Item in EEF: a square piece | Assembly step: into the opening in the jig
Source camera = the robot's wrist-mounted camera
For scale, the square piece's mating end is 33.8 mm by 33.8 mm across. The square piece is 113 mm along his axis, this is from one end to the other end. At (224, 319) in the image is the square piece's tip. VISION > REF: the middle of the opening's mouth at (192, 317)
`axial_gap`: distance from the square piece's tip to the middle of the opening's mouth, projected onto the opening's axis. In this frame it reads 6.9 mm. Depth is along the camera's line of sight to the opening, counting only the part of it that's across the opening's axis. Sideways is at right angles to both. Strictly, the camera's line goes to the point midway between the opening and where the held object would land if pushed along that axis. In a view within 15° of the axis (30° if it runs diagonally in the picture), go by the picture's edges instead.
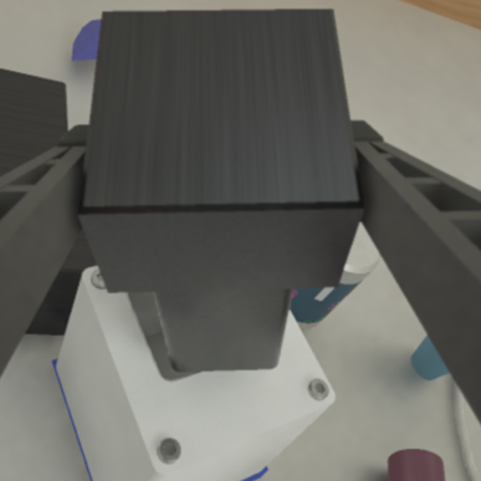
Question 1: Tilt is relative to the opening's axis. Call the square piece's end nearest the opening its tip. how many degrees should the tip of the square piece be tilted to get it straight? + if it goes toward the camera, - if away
+15.5°
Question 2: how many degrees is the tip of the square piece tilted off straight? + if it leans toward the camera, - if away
-15.5°
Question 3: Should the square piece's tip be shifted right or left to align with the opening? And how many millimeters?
9.3 mm left
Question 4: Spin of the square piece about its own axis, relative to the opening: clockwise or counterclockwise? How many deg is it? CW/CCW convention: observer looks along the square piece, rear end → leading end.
23.8° clockwise
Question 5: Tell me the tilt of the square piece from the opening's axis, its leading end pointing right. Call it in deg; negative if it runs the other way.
11.9
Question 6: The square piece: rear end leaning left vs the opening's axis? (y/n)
yes
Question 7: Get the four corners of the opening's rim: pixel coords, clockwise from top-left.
(125, 286), (215, 262), (258, 348), (164, 381)
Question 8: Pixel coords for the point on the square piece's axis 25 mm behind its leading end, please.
(223, 288)
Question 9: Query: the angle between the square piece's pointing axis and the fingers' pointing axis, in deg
48.2
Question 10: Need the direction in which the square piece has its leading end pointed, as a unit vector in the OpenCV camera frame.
[-0.02, 0.56, 0.83]
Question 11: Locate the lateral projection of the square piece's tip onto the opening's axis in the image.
(197, 307)
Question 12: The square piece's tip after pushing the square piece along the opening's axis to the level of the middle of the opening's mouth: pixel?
(218, 329)
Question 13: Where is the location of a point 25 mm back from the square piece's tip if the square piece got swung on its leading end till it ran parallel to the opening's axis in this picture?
(249, 279)
